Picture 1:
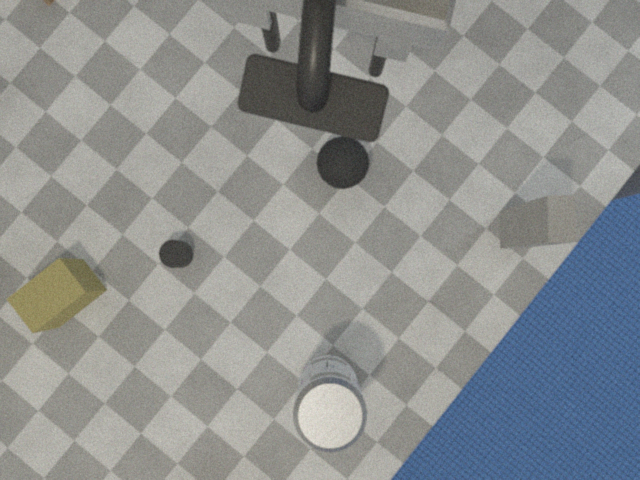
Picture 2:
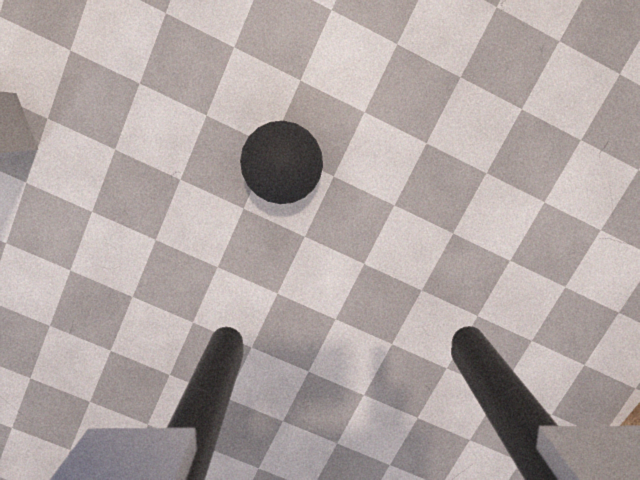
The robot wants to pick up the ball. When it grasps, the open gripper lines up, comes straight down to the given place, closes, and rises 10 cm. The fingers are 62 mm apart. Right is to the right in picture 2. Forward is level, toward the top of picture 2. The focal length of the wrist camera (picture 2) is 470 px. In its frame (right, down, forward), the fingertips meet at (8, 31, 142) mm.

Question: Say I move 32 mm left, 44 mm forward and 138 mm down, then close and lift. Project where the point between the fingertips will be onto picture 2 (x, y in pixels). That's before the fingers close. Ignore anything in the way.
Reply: (275, 164)

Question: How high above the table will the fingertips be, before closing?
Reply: 27 mm

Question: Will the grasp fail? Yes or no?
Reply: No

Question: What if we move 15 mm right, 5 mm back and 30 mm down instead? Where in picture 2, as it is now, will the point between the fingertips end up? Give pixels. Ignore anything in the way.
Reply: (382, 320)

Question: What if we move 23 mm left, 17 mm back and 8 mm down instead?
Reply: (274, 382)

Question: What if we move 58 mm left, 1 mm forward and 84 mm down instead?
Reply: (213, 264)

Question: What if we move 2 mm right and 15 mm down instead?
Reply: (351, 324)

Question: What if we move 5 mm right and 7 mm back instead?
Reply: (362, 366)

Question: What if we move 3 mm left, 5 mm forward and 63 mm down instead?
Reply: (329, 268)

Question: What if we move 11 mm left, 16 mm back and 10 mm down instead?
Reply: (312, 376)

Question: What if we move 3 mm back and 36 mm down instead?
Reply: (340, 309)
